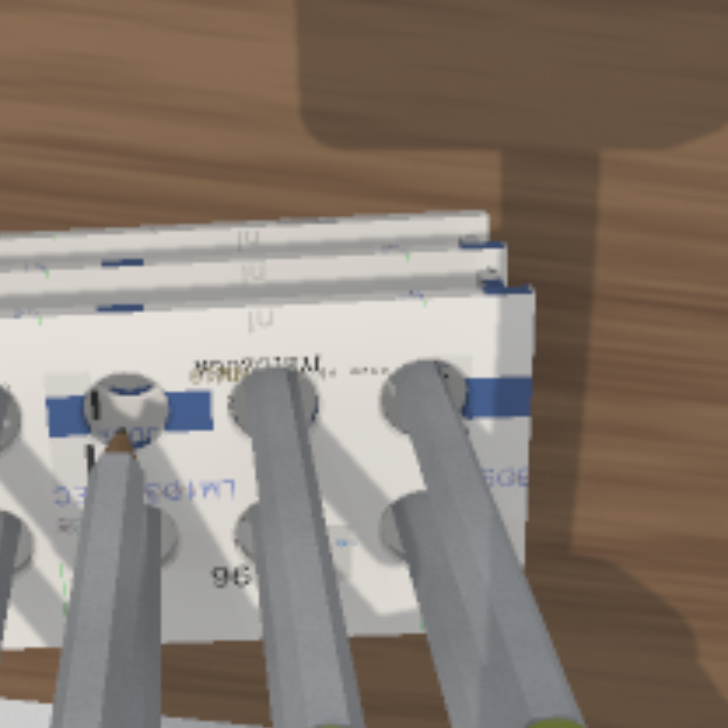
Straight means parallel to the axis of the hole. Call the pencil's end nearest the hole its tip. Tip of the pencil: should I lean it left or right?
Left.

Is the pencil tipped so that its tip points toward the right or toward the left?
Its tip points toward the right.

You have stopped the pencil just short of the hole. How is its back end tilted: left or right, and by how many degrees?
Left, 2°

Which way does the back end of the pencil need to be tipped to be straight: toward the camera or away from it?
The back end needs to be tipped toward the camera.

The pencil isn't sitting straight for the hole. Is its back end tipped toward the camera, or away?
Away

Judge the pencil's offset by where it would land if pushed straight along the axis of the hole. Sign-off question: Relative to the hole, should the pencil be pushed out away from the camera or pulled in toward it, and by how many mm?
In toward the camera, 3 mm

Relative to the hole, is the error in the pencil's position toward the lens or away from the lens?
Away from the lens
